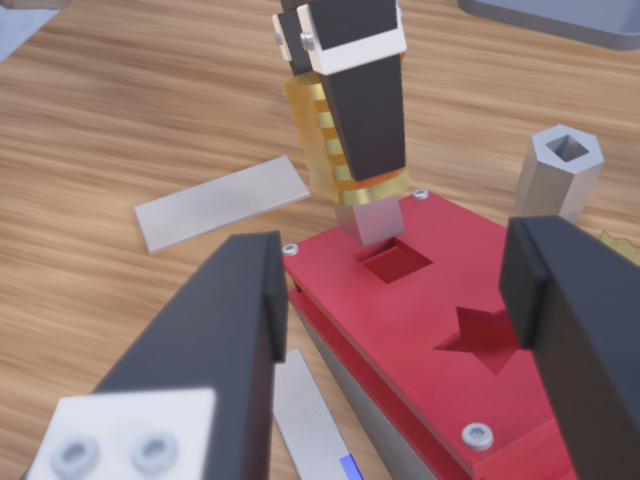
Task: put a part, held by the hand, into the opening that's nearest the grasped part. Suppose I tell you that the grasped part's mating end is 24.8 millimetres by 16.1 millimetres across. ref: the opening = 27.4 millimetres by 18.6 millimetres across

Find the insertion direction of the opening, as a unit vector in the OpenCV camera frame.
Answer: [0.24, 0.86, 0.44]
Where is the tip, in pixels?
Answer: [371, 230]
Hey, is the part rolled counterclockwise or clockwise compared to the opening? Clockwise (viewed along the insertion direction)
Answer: Clockwise
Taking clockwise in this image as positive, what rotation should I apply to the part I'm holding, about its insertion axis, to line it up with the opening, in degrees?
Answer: -4°
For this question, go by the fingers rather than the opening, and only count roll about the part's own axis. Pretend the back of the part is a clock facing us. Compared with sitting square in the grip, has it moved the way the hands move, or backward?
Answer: It has moved backward, 8°.
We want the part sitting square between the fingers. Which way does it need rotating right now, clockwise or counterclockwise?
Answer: It needs rotating clockwise, by 8°.
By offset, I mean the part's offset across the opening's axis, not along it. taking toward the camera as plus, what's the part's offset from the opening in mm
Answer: -8.8 mm
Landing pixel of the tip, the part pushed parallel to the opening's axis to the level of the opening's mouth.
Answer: [375, 250]
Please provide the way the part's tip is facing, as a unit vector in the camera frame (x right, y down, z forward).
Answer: [0.26, 0.89, 0.36]
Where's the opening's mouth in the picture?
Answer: [390, 258]
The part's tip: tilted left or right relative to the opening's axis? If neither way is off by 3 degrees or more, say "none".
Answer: none
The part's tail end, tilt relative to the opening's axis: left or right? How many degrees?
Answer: Left, 1 degree
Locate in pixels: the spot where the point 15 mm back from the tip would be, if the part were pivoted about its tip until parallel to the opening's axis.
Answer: [362, 193]
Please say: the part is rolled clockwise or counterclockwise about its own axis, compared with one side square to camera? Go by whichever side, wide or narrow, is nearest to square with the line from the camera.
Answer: Counterclockwise
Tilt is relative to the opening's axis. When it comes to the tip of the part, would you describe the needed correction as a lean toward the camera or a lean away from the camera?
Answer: Away
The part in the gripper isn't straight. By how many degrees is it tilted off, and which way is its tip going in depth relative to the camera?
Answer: 5°, tip toward the camera
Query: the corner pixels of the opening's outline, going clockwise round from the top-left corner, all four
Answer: [351, 255], [394, 236], [434, 262], [387, 284]
